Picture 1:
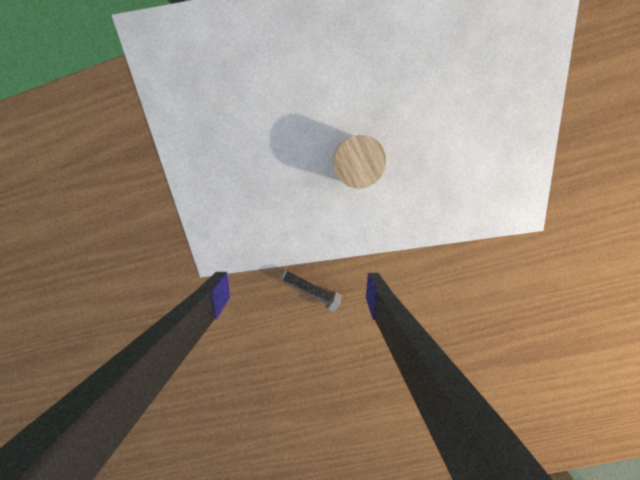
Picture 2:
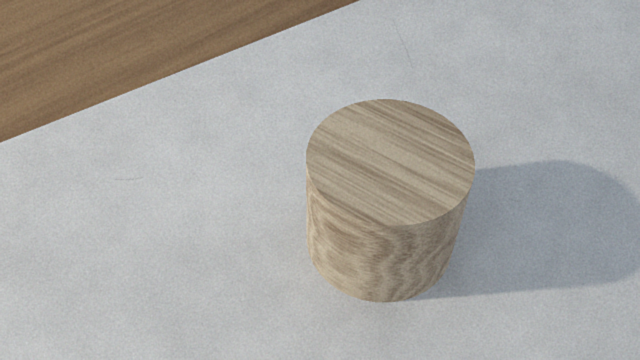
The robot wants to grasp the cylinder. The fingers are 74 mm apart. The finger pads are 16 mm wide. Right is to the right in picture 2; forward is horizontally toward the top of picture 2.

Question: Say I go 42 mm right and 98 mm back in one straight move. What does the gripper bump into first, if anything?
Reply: Nothing
